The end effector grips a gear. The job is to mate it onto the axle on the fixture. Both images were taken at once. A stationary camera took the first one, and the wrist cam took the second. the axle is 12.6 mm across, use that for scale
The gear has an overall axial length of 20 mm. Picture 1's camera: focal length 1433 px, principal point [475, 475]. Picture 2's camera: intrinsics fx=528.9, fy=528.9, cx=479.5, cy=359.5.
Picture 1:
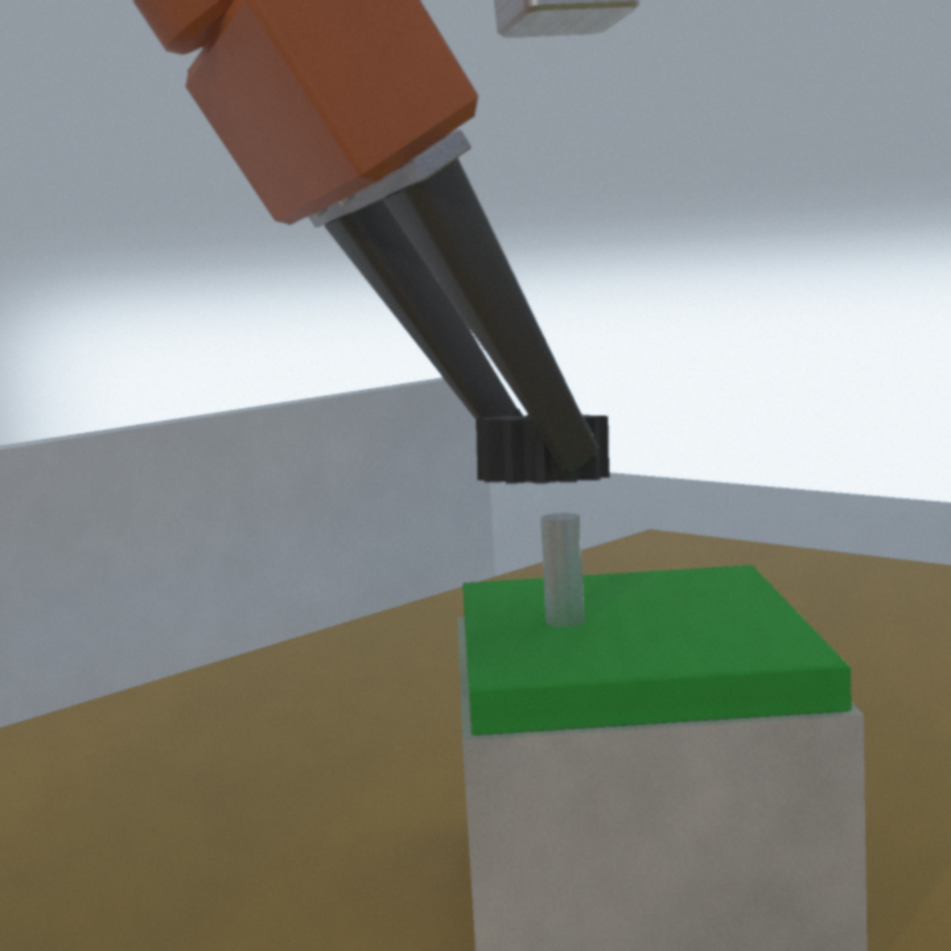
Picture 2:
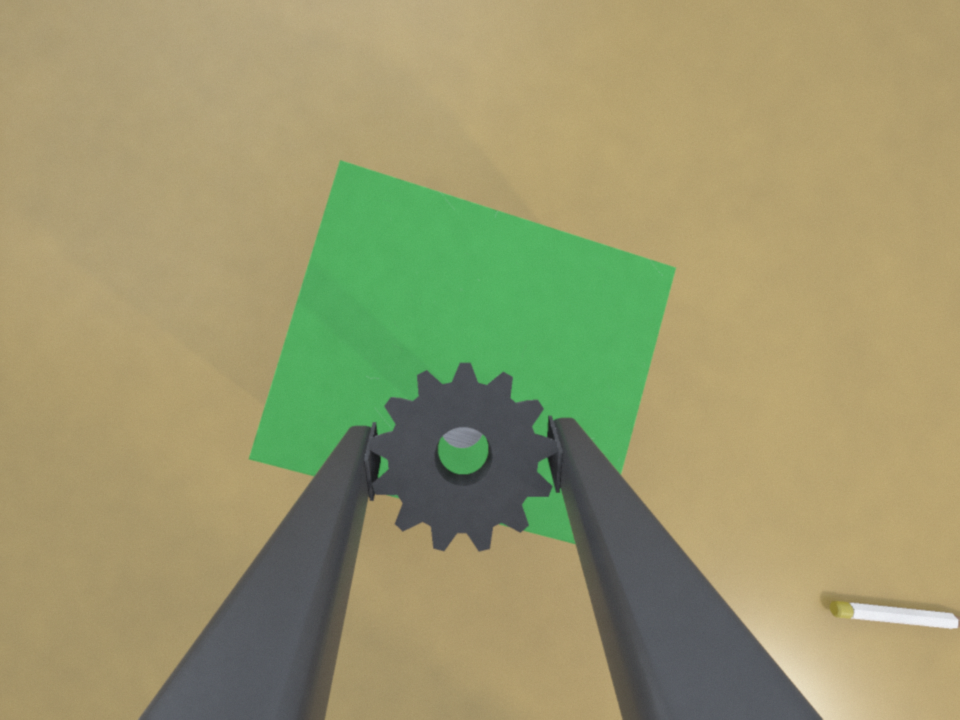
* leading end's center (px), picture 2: [463, 448]
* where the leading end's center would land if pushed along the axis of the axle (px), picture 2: [459, 442]
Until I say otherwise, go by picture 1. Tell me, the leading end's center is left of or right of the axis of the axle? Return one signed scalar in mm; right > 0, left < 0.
-4.7
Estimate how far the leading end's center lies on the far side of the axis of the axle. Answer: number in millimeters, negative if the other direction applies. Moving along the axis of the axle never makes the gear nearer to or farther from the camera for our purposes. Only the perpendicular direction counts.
-0.9
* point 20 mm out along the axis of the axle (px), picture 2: [468, 434]
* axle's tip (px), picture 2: [462, 426]
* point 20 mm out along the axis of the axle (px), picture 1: [557, 455]
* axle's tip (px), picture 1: [560, 516]
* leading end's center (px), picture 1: [543, 478]
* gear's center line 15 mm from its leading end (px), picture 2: [463, 454]
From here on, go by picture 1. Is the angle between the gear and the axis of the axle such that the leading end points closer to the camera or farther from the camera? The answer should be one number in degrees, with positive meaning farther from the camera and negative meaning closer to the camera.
-5
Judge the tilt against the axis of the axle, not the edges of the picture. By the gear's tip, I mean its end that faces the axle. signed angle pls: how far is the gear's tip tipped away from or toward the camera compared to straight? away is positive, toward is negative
-5°
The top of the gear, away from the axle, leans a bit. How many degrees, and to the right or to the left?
2° to the right
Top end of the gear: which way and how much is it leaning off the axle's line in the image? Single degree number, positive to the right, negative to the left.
2°
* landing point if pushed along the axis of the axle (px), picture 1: [545, 517]
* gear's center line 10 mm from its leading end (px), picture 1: [542, 447]
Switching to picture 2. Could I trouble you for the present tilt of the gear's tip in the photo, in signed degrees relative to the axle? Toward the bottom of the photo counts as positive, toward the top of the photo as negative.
+3°
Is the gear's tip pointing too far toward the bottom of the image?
Yes
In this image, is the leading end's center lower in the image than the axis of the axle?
yes
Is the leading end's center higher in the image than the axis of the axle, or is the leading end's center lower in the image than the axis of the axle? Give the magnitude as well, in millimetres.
lower, 4.7 mm
